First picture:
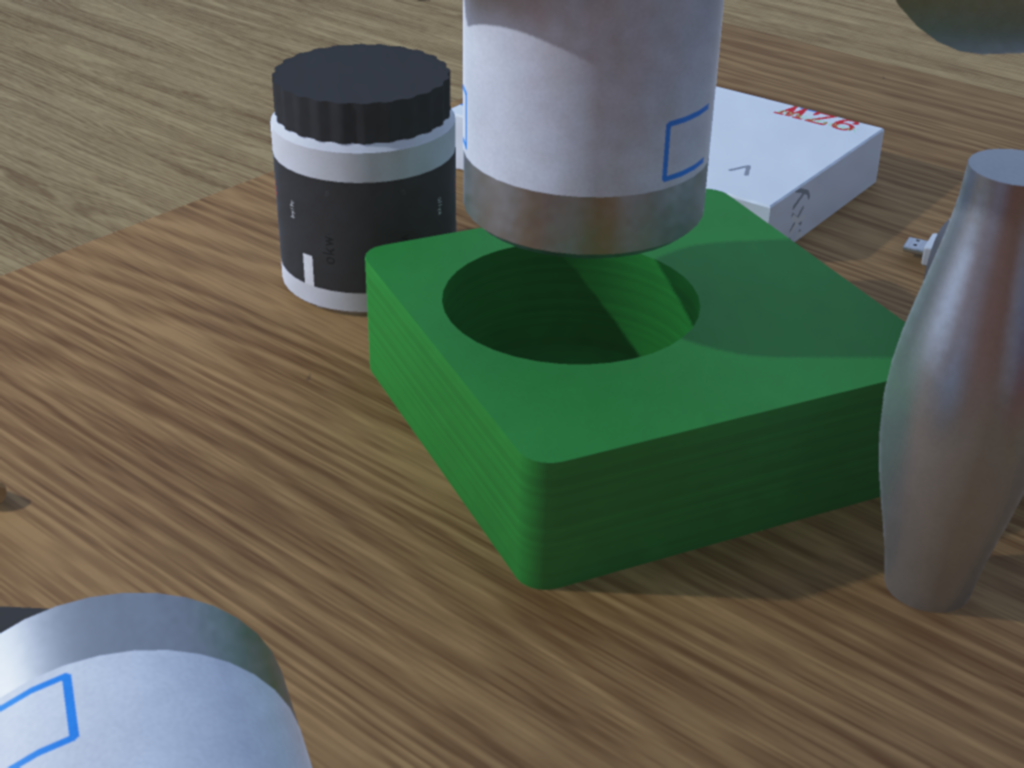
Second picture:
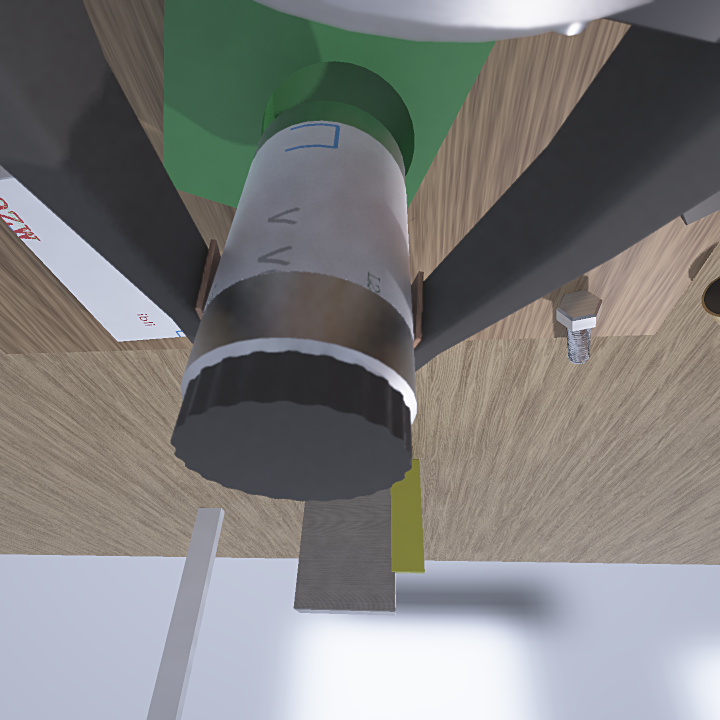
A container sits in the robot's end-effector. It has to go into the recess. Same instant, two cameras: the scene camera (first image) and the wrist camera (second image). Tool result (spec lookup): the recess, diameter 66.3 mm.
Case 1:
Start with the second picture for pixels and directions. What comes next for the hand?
It's lined up and straight, so guide it straight in.
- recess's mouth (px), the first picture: (570, 298)
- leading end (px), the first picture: (583, 208)
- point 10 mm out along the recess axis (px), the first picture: (572, 263)
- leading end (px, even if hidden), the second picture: (330, 177)
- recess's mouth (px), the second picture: (338, 147)
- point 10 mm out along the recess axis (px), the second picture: (336, 159)
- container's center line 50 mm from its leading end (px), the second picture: (319, 261)
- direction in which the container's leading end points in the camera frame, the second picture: [0.03, -0.81, 0.59]
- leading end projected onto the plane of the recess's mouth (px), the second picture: (334, 143)
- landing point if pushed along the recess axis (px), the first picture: (579, 298)
